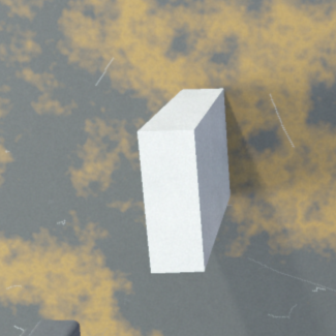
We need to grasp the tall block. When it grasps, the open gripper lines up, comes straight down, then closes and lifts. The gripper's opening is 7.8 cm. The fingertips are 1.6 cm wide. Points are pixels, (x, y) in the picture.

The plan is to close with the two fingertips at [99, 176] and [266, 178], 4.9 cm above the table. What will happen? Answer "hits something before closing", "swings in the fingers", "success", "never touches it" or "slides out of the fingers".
success
